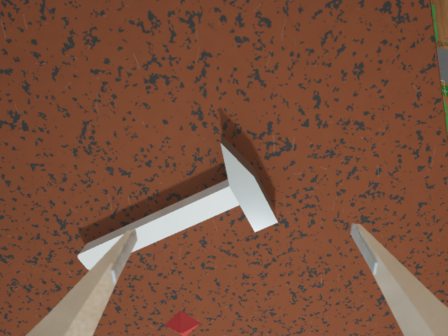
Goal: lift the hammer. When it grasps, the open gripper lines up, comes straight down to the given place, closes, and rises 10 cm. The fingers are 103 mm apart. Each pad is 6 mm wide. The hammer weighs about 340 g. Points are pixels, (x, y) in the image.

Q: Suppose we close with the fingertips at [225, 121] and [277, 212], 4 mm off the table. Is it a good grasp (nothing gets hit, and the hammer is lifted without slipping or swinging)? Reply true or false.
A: false
